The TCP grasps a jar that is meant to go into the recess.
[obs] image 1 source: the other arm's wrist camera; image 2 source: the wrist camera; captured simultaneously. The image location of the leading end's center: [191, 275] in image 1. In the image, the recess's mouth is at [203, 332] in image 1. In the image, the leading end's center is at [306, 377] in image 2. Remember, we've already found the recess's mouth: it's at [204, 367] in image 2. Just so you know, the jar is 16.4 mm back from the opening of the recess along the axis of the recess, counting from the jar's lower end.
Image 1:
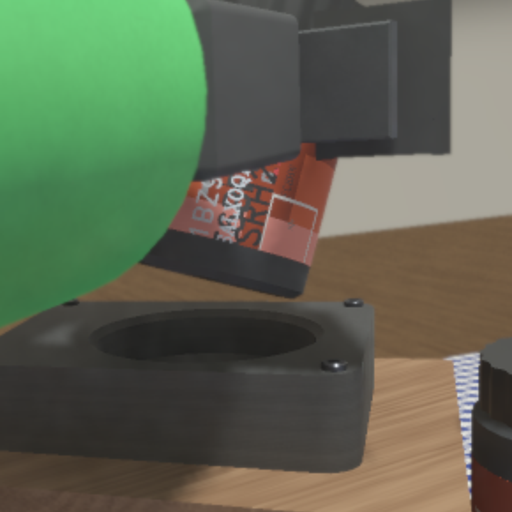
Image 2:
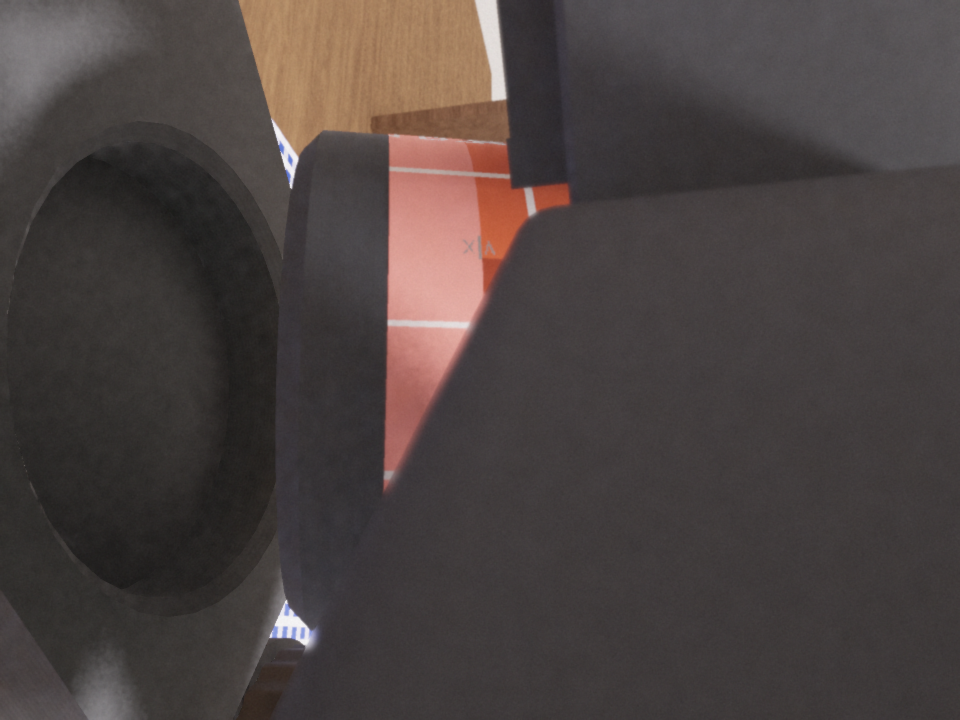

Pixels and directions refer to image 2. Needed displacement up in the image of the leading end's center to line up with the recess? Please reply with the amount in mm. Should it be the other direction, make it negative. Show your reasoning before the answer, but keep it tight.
Leading end at [306, 377], recess at [204, 367]
Gap along the axis ≈ 16.4 mm
Pushed straight in, it lands at [178, 386]
Its miss has a component of 17.1 px down in the image
Scale that way ≈ 7.99 px/mm
Offset = 17.1 / 7.99 = 2.1 mm
Answer: 2.1
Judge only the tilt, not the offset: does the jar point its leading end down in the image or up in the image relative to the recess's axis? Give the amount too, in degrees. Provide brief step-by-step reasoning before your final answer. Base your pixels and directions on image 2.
Leading end at [306, 377]
10 mm back along its center line: [392, 379]
If it were straight, that would be at [388, 372]
The difference has a component of 7.8 px down in the image
At about 8.56 px/mm, that's 7.8 / 8.56 = 0.9 mm
Its back end leans asin(0.9 / 10) = 5° that way, so its leading end points up in the image
Answer: up, 5°
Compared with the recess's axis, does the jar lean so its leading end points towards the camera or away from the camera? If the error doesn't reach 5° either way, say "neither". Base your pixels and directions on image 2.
towards
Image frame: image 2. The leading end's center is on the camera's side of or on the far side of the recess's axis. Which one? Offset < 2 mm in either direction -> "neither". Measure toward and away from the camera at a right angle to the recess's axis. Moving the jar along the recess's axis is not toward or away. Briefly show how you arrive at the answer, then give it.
Image 2: leading end at [306, 377], recess at [204, 367]
Image 1: leading end at [191, 275], recess at [203, 332]
Let g be the gap along the axis, d the offset away from image 2's camera, and s the offset downward in image 2
s ≈ 2.1 mm
In image 2 it looks 10.9 mm out along the axis: 0.85 g + 0.52 d - 0.01 s = 10.9
In image 1 it looks -2.4 mm across the axis (right is positive): 0.66 d + 0.75 s = -2.4
Solving: g = 16.5 mm, d = -6.0 mm
Answer: camera's side
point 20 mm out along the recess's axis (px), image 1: [200, 257]
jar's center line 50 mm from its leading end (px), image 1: [240, 81]
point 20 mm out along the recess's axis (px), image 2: [351, 356]
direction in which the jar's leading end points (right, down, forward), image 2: [-0.99, -0.02, -0.15]
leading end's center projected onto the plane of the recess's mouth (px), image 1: [194, 338]
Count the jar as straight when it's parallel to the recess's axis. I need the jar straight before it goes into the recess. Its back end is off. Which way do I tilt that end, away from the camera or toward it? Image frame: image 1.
Toward the camera.
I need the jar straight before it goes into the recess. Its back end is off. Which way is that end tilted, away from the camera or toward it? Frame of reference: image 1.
Away from the camera.
